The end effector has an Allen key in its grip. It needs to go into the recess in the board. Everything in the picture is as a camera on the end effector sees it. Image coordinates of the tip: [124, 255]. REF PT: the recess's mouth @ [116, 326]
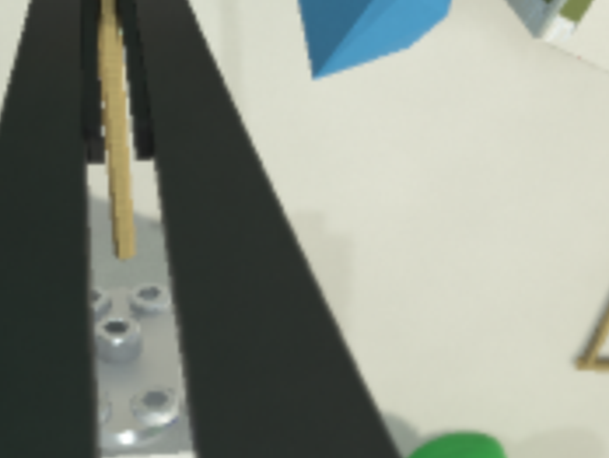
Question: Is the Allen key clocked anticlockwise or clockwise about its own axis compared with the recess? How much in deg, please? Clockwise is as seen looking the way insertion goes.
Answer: Unclear from this view: probably between 22 deg clockwise and 39 deg anticlockwise. I'd look again from closer, or from another side.

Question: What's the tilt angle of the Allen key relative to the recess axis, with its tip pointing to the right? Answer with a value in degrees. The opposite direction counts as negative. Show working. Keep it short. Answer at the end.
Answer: Tip at [124, 255]
30 mm back along its center line: [111, 64]
If it were straight, that would be at [108, 71]
The difference has a component of 3.4 px to the right
At about 7.7 px/mm, that's 3.4 / 7.7 = 0.4 mm
Its tail end leans asin(0.4 / 30) = 1° that way, so its tip points to the left
So: -1

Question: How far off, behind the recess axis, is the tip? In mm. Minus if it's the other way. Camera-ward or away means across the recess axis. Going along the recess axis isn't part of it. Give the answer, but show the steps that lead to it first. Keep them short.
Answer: Tip at [124, 255], recess at [116, 326]
Gap along the axis ≈ 12.3 mm
Pushed straight in, it lands at [130, 319]
Its miss has a component of 5.4 px away from the viewer
Scale that way ≈ 4.31 px/mm
Offset = 5.4 / 4.31 = 1.3 mm
So: 1.3

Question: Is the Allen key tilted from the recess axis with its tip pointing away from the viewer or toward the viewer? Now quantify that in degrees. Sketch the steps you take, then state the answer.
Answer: Tip at [124, 255]
30 mm back along its center line: [111, 64]
If it were straight, that would be at [108, 71]
The difference has a component of 7.9 px away from the viewer
At about 3.55 px/mm, that's 7.9 / 3.55 = 2.2 mm
Its tail end leans asin(2.2 / 30) = 4° that way, so its tip points toward the viewer
So: Toward, 4 deg
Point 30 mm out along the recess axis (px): [99, 157]
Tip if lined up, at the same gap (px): [109, 261]
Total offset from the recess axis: 2.5 mm
